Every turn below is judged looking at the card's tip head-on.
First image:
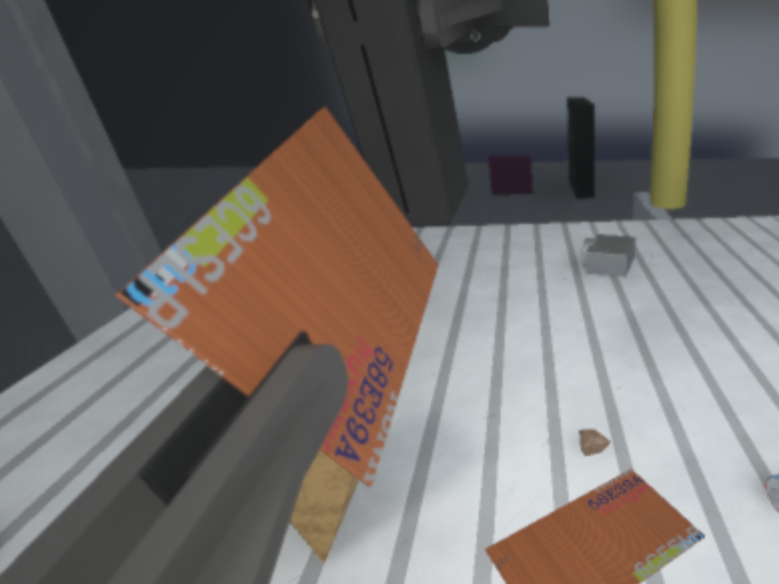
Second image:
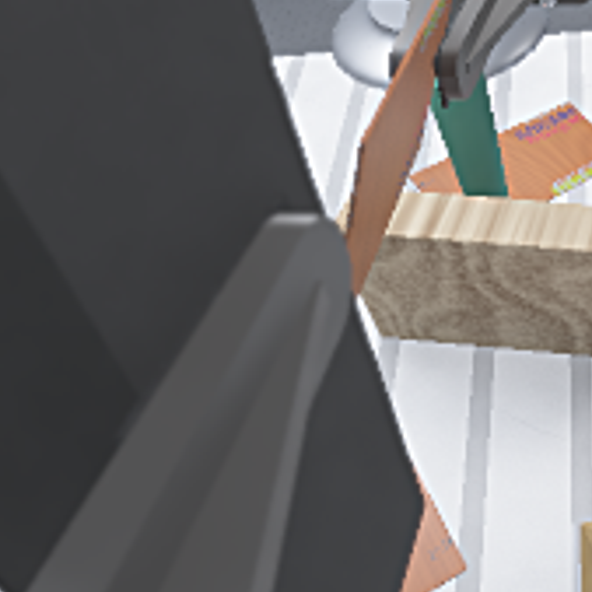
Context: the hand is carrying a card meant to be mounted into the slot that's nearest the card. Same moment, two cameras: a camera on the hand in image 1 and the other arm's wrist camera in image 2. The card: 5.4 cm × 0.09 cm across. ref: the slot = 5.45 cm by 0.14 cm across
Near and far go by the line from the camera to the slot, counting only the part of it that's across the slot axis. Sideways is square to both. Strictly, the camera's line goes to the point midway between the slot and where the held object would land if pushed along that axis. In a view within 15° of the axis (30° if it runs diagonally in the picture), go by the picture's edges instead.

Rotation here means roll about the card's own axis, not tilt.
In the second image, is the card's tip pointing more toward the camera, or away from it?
toward

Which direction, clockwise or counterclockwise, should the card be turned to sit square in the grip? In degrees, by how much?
20.2 degrees counterclockwise
